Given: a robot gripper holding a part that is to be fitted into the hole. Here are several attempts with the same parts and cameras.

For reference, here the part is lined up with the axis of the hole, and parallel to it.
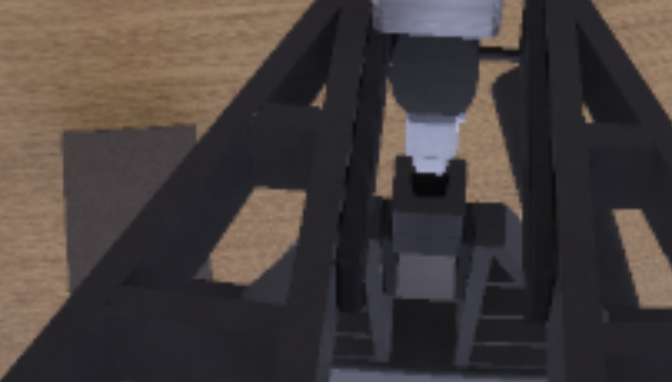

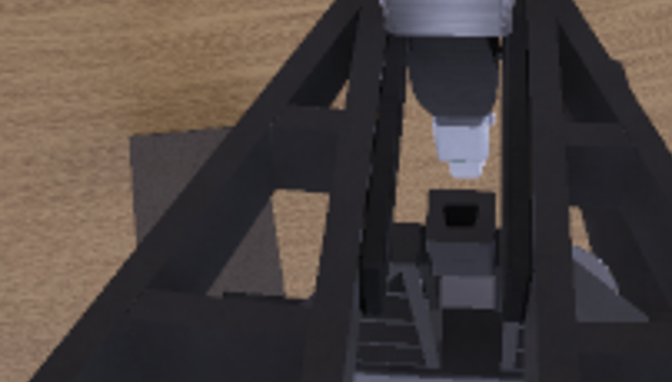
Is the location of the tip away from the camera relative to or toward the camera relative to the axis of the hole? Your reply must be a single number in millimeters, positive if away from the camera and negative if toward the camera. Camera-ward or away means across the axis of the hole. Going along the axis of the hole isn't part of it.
0
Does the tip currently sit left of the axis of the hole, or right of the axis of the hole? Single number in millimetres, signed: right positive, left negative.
1
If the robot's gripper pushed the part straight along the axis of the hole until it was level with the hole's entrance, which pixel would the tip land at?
(469, 217)
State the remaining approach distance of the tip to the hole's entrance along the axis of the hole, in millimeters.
24 mm

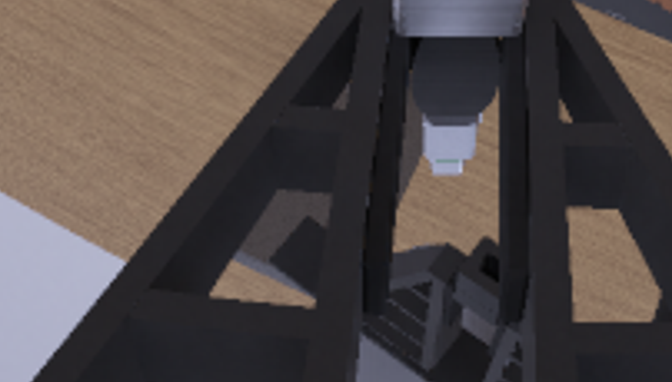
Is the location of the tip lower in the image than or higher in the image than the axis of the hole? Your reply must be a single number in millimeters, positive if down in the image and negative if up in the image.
1
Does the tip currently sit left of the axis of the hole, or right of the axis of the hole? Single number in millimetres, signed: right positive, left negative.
-10
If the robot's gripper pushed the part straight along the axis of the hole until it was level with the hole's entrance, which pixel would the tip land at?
(438, 270)
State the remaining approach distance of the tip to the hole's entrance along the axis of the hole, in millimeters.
59 mm

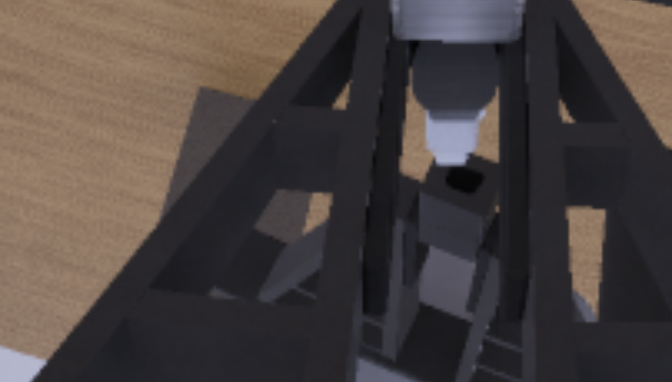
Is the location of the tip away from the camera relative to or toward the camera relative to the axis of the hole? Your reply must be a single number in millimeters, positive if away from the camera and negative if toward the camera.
-1
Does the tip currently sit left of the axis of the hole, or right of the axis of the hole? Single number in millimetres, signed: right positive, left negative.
-2
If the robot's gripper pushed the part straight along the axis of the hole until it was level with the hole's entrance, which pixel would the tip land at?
(447, 181)
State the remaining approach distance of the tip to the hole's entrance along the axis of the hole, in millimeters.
10 mm

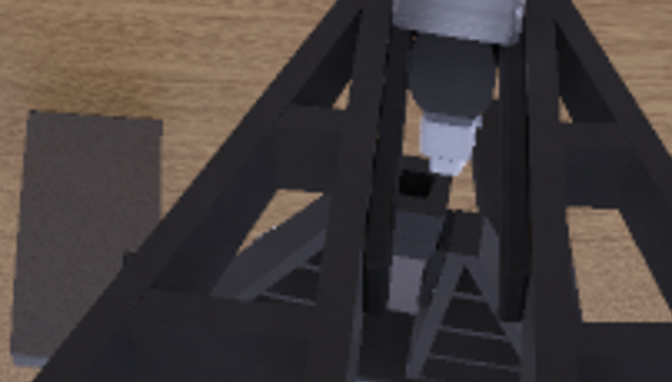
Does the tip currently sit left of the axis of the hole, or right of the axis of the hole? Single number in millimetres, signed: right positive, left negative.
4
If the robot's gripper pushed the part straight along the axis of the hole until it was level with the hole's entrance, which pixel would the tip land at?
(439, 188)
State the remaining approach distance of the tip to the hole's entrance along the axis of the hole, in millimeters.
9 mm
